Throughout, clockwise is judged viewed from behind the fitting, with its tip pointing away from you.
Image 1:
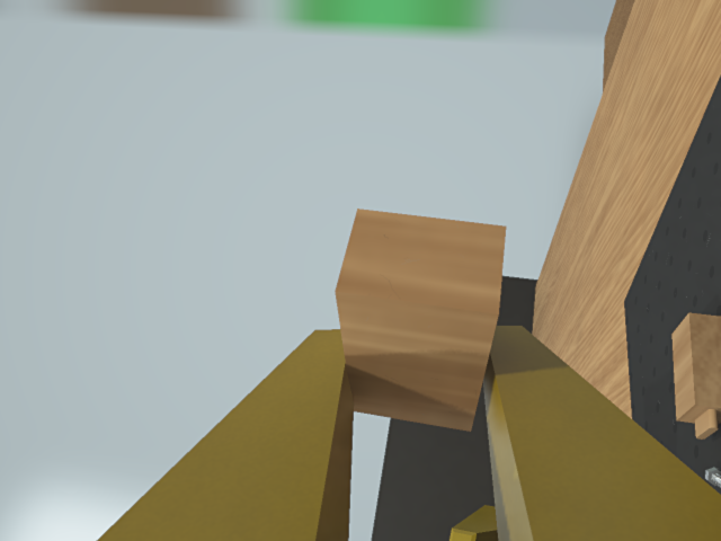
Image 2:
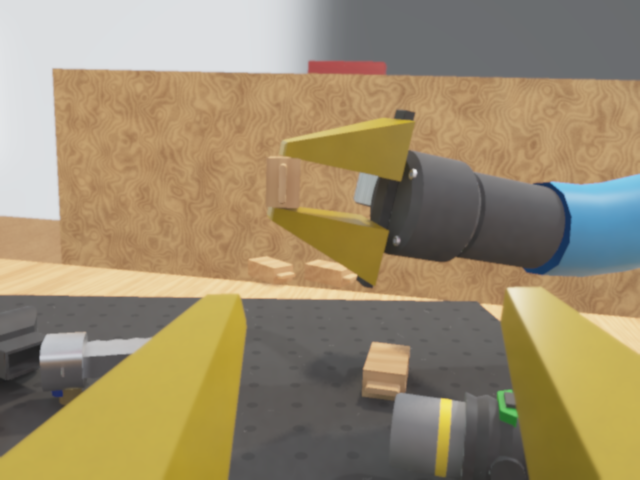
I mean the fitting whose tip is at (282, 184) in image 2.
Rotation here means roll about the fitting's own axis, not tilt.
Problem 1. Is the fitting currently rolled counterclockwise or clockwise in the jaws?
Clockwise

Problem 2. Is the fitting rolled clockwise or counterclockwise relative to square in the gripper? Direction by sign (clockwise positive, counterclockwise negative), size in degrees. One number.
10

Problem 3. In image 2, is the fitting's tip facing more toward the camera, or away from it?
Toward
